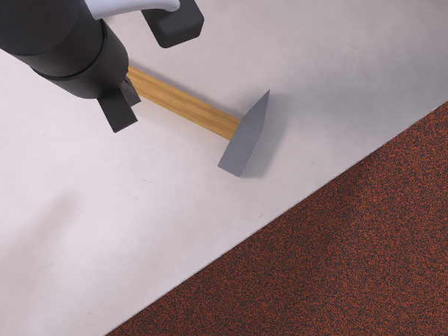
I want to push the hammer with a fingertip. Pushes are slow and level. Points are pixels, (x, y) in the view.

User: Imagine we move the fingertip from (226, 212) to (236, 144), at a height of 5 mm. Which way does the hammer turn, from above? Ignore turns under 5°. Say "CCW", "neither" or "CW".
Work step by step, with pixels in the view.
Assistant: In the view, it goes mostly up.
The center of mass is at (236, 134).
The push's line passes through the center of mass.
Pushing up, through the center of mass, slides it with almost no turn.
Answer: neither
